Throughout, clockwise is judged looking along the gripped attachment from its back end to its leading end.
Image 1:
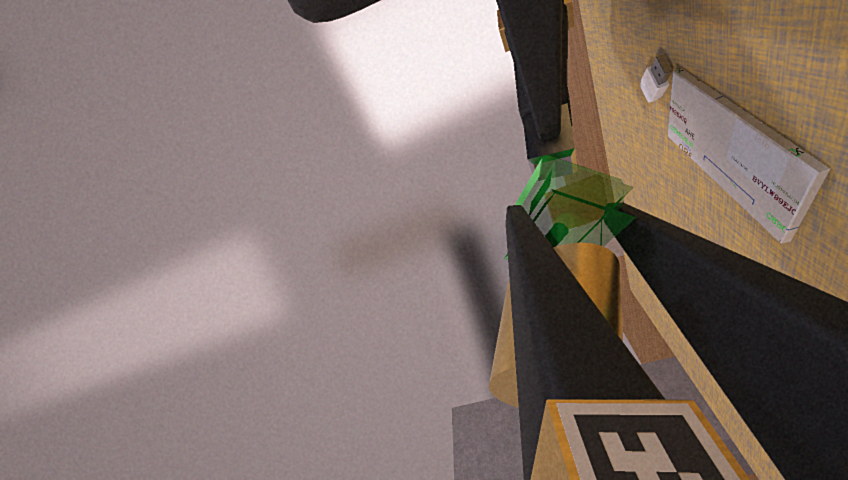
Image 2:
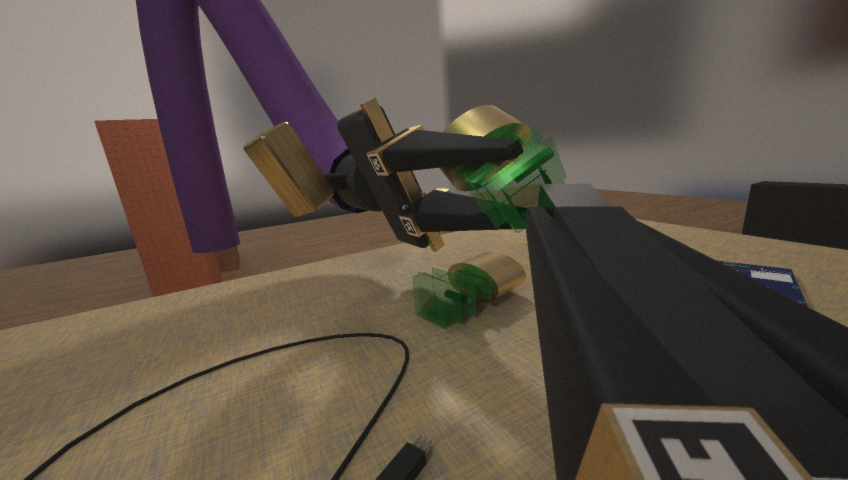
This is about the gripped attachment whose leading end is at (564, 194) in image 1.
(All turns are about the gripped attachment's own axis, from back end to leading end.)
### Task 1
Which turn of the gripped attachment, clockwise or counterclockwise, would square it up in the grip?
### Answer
counterclockwise
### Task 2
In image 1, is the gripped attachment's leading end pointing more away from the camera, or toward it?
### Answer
away
